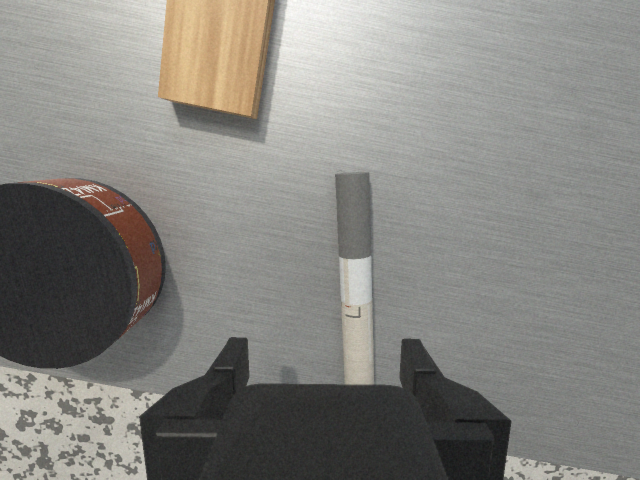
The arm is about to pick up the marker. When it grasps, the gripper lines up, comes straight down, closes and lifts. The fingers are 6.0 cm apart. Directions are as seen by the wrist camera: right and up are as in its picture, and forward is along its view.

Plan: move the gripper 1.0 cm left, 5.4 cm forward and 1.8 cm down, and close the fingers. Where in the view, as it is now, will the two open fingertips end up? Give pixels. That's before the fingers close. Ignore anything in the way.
[250, 357] and [360, 358]

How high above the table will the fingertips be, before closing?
0.4 cm

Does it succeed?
No.
